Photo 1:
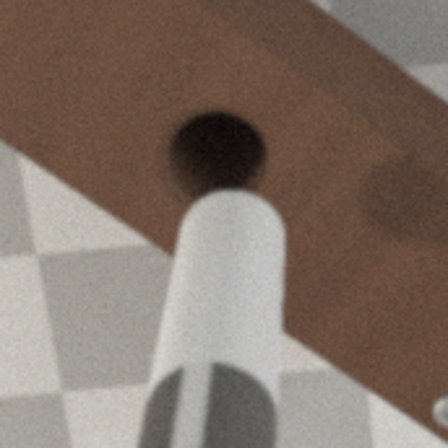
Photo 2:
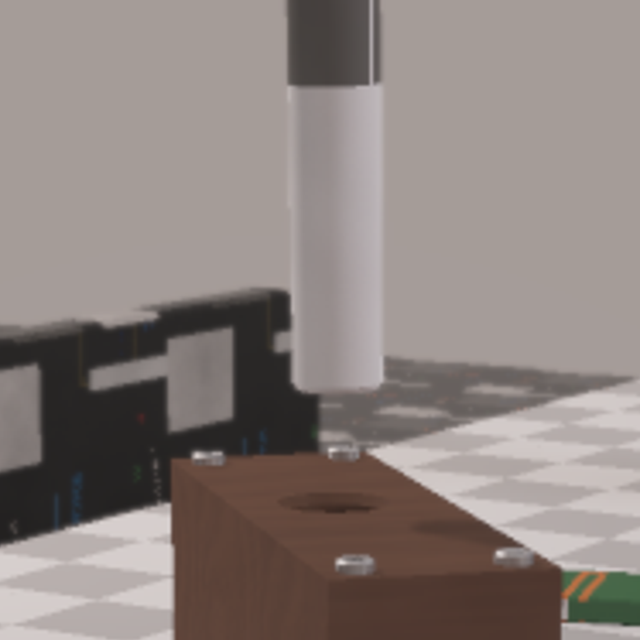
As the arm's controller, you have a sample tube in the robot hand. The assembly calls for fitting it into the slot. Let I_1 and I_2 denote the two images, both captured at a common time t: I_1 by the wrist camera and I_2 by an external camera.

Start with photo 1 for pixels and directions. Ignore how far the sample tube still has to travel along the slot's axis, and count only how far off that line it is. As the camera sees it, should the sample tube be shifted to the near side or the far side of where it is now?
the near side
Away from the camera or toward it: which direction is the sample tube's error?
Away from the camera.
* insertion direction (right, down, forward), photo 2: [0.00, 0.94, 0.34]
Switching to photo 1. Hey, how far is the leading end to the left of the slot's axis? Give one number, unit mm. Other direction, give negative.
-3.7
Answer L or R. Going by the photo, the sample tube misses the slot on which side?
R
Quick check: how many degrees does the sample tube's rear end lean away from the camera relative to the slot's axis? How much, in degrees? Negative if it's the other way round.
+2
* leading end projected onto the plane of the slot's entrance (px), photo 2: [337, 507]
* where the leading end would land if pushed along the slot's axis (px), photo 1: [239, 184]
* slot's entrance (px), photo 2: [334, 502]
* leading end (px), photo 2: [337, 387]
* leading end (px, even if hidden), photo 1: [232, 235]
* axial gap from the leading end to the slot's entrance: 18.6 mm
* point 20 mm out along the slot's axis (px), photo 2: [335, 374]
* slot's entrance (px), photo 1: [217, 162]
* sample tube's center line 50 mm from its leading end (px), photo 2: [334, 50]
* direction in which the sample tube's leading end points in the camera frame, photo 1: [-0.01, -0.37, 0.93]
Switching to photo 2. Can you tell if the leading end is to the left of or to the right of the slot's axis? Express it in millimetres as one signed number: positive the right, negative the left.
+0.4
